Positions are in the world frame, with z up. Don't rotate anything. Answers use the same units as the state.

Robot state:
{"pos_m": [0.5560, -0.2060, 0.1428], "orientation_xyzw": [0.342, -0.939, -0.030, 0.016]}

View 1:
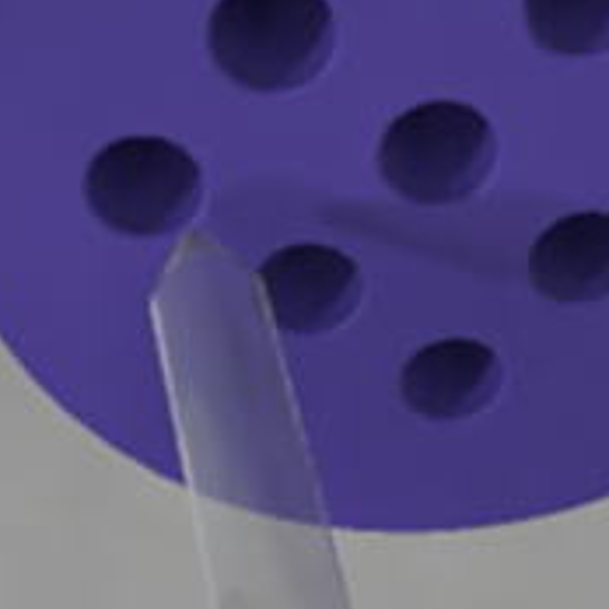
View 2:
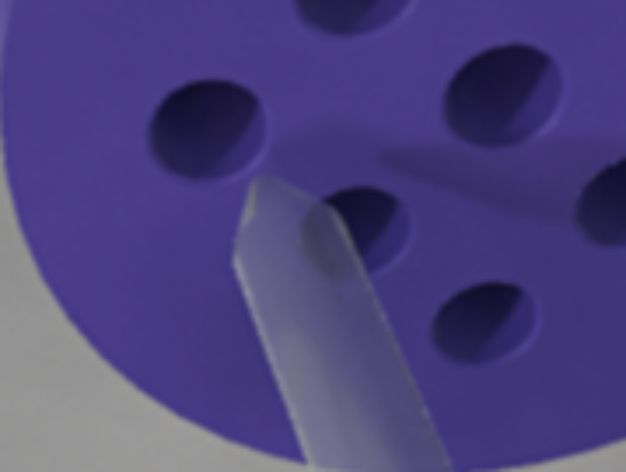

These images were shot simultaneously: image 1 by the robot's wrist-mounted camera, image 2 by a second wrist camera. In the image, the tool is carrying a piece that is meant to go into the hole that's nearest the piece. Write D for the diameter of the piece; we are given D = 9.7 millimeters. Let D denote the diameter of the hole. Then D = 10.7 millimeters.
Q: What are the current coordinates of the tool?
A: [0.5560, -0.2060, 0.1428]
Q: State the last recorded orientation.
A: [0.342, -0.939, -0.030, 0.016]
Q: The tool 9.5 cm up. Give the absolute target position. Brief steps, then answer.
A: Now at [0.5560, -0.2060, 0.1428]
Move by [0.0000, 0.0000, 0.0950]
x: 0.5560 + 0.0000 = 0.5560
y: -0.2060 + 0.0000 = -0.2060
z: 0.1428 + 0.0950 = 0.2378
Answer: [0.5560, -0.2060, 0.2378]
